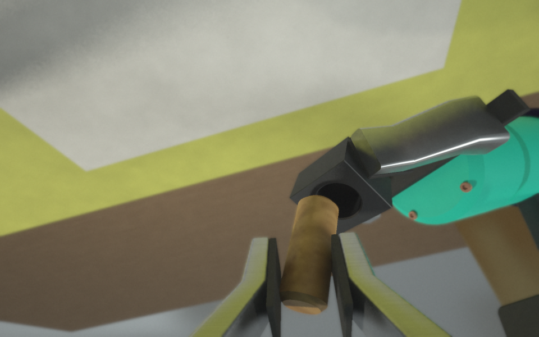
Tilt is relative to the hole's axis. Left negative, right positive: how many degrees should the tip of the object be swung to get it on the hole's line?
3°

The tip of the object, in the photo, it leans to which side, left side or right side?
left

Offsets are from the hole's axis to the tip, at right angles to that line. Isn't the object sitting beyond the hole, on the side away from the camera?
Yes

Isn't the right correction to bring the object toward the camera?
Yes

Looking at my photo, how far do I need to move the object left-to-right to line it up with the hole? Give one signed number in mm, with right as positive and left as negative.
+7.5 mm

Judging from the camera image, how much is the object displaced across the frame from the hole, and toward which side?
7.5 mm toward the left

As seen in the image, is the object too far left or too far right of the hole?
Too far left

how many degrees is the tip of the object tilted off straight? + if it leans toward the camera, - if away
+15°

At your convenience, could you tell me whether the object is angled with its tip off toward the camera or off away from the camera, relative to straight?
Toward
